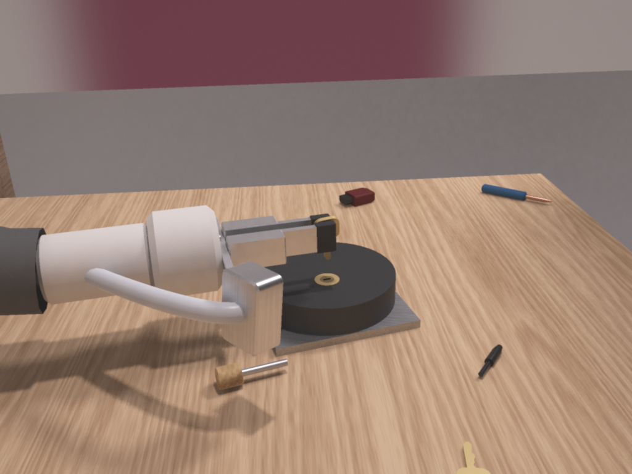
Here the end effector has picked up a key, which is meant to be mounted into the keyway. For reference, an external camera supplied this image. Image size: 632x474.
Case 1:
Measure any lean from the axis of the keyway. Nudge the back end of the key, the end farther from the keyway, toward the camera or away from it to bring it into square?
Away from it

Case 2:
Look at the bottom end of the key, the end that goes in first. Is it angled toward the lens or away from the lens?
away

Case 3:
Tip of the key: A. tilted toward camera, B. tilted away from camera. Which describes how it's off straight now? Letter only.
B

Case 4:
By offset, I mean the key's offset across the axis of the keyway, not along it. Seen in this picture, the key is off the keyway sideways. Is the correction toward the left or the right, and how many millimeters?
Toward the left, 1.4 mm

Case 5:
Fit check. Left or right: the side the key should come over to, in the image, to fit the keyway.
Left

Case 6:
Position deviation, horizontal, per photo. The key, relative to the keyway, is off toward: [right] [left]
Right
